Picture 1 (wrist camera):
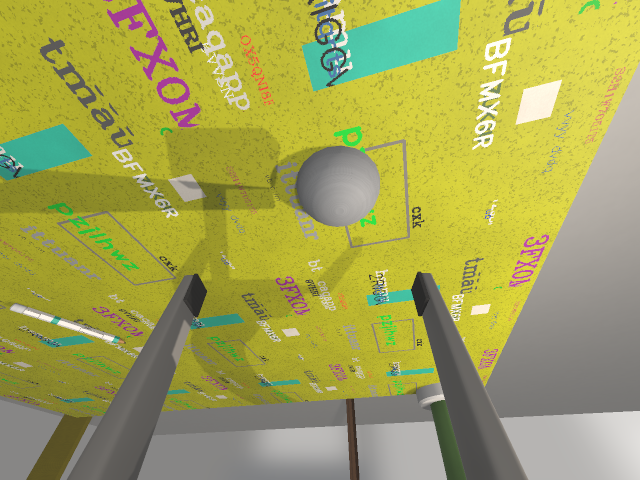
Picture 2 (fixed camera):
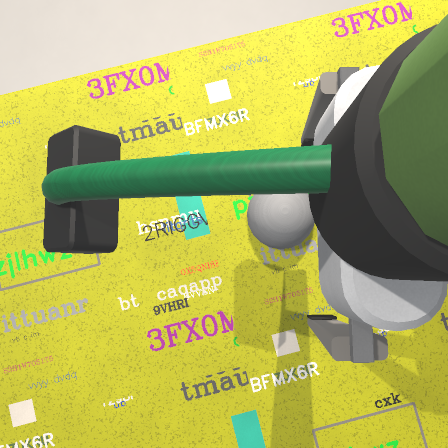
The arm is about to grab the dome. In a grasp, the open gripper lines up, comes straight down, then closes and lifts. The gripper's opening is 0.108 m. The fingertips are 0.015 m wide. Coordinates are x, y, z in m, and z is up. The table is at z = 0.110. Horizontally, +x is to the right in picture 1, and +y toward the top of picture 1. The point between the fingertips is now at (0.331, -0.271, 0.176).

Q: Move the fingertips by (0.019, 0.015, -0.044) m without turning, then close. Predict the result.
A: It slips out of the fingers as they lift.

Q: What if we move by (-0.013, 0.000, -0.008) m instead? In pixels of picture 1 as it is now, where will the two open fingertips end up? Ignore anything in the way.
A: (183, 270) and (385, 268)

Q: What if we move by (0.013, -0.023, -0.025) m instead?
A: (246, 271) and (416, 270)
